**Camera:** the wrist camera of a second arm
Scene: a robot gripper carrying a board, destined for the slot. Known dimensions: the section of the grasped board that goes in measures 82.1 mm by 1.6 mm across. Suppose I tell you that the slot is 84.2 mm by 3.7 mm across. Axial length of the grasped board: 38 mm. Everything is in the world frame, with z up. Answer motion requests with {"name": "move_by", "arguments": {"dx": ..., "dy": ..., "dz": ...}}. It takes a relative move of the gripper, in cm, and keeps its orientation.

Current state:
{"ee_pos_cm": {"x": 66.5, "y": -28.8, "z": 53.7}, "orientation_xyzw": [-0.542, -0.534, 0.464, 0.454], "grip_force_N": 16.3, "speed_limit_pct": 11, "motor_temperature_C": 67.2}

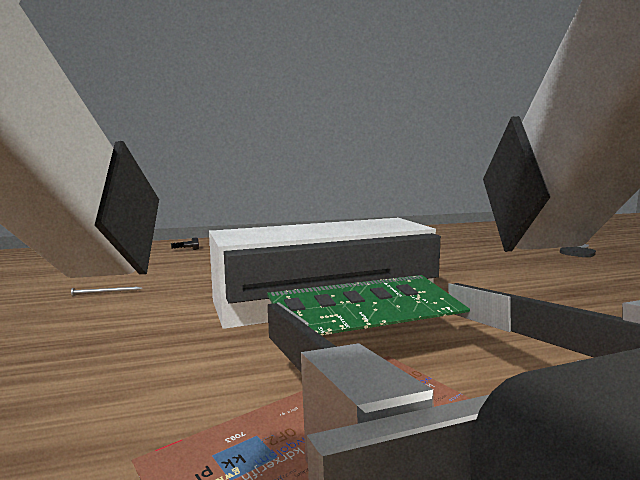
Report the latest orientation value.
[-0.542, -0.534, 0.464, 0.454]

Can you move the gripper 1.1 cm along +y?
{"name": "move_by", "arguments": {"dx": 0.0, "dy": 1.1, "dz": 0.0}}
